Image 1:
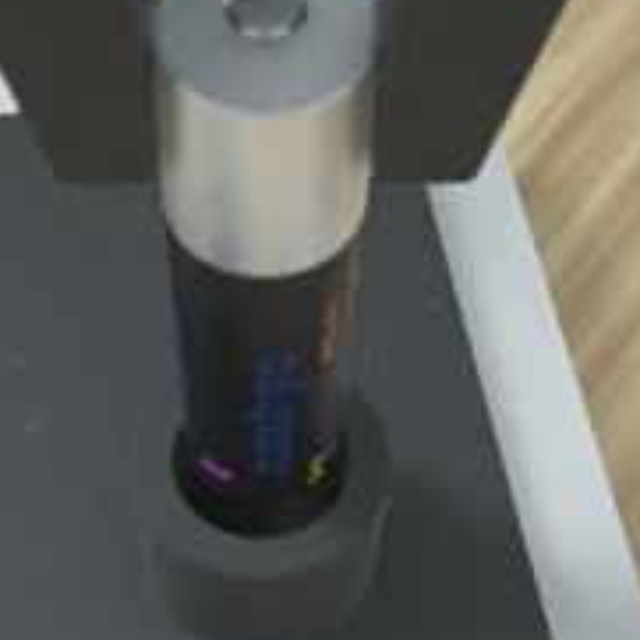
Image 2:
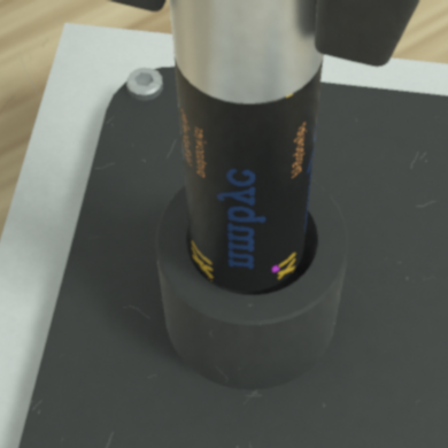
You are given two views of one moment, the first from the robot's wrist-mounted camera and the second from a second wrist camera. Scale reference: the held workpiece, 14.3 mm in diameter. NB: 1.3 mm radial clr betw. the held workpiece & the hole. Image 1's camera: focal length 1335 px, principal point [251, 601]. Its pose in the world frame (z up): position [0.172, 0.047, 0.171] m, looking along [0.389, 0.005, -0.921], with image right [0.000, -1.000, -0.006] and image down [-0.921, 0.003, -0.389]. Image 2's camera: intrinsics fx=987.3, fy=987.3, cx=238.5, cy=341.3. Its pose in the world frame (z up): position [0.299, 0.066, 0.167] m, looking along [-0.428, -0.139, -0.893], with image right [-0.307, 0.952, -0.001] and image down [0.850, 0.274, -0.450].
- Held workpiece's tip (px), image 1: [261, 436]
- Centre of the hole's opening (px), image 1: [260, 458]
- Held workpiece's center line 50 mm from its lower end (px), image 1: [265, 18]
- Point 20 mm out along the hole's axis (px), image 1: [260, 337]
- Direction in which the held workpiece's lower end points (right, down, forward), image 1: [0.00, 0.38, 0.92]
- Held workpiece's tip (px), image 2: [247, 243]
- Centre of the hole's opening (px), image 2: [252, 237]
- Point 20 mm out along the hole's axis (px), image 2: [254, 138]
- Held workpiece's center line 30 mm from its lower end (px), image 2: [248, 78]
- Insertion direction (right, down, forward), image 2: [0.00, 0.45, 0.89]
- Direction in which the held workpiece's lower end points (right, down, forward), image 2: [0.00, 0.46, 0.89]
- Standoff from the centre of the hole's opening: 1.1 mm
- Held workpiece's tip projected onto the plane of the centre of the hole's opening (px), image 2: [247, 248]
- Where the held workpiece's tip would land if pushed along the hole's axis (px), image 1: [261, 442]

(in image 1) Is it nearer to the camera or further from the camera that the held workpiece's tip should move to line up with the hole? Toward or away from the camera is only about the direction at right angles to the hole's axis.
Nearer

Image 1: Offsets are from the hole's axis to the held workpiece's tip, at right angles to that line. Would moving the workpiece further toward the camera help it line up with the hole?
Yes

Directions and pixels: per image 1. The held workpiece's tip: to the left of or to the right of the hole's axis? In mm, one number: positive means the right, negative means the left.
0.1

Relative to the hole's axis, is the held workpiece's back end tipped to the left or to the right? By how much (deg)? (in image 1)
0°

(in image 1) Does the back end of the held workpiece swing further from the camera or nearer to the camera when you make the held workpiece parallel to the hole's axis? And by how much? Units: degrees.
0°

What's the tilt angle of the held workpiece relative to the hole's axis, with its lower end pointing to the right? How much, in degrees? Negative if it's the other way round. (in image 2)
0
